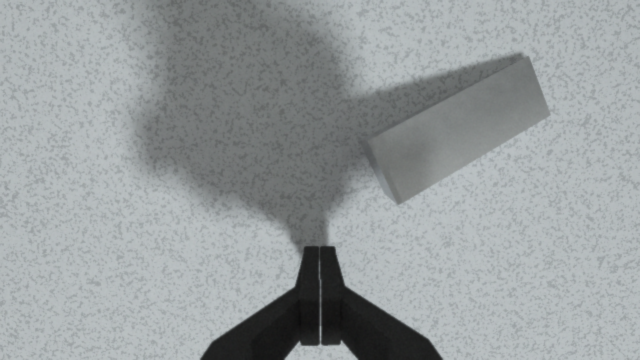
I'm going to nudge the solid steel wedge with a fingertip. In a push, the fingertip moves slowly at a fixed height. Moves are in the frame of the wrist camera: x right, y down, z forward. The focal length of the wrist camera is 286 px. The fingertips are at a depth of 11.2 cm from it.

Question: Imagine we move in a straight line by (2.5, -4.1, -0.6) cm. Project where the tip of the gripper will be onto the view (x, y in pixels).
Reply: (388, 159)

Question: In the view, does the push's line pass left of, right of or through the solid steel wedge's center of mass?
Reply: Left of it

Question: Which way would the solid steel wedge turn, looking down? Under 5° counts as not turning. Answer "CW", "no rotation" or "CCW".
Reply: CW

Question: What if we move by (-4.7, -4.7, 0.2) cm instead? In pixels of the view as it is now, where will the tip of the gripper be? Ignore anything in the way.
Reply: (201, 145)
